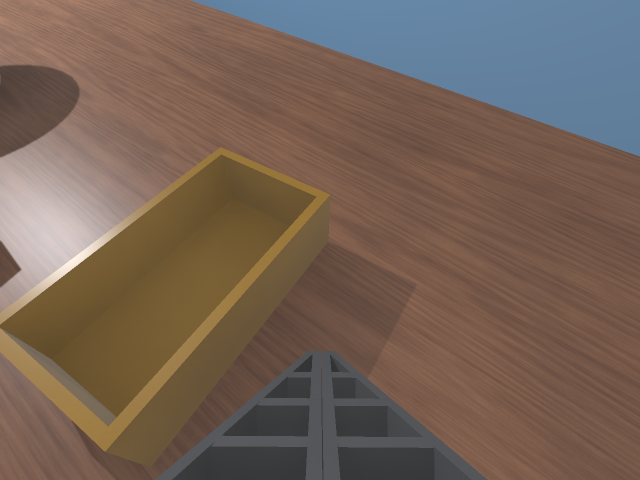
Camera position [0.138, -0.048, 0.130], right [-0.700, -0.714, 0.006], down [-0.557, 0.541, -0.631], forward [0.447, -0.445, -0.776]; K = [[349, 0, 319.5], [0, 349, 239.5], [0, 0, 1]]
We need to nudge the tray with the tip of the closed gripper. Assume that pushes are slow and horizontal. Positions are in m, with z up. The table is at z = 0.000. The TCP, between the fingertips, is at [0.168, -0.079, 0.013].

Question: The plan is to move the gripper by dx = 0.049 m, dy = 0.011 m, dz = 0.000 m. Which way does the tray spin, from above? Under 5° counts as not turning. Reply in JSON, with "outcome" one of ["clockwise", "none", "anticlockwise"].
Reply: {"outcome": "none"}
